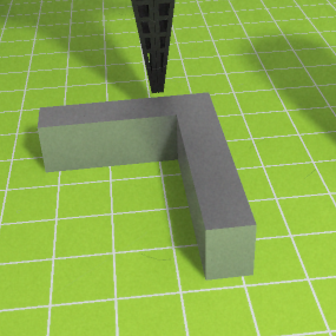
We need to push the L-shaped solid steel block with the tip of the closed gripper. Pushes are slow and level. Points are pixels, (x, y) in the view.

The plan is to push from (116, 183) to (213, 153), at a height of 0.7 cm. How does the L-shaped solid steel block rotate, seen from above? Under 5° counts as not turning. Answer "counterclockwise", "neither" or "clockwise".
neither

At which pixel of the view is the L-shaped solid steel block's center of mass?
(166, 157)

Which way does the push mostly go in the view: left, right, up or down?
right
